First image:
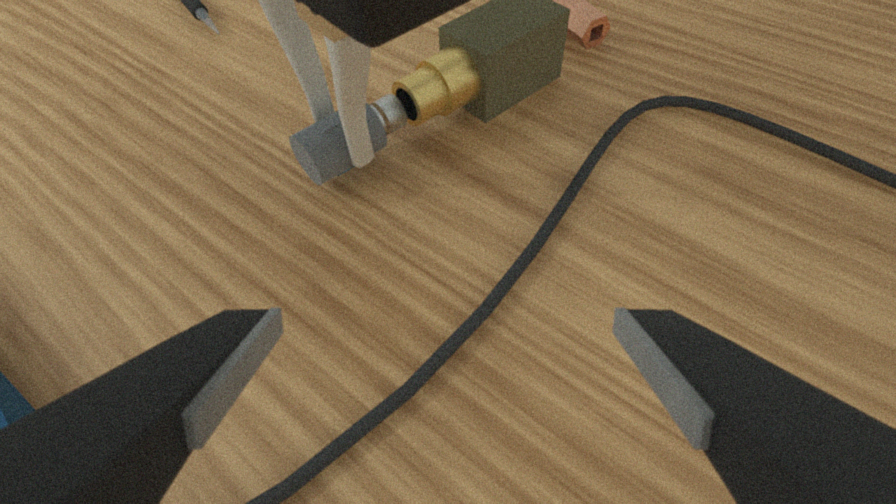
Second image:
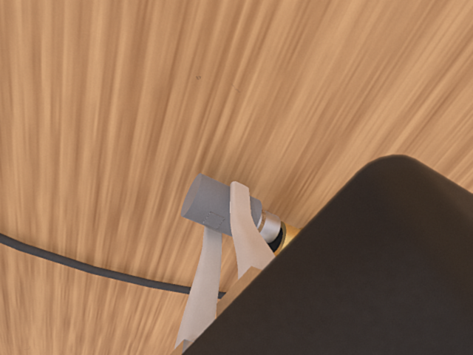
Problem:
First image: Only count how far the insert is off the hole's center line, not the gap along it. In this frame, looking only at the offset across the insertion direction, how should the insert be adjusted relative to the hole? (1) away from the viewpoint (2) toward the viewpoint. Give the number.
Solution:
2

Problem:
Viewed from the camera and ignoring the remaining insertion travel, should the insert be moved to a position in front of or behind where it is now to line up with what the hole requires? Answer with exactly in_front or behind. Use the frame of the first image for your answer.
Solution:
in_front

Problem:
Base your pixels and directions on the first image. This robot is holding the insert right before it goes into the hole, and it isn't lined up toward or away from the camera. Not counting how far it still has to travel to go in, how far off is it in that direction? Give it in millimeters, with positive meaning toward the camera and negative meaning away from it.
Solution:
-4 mm
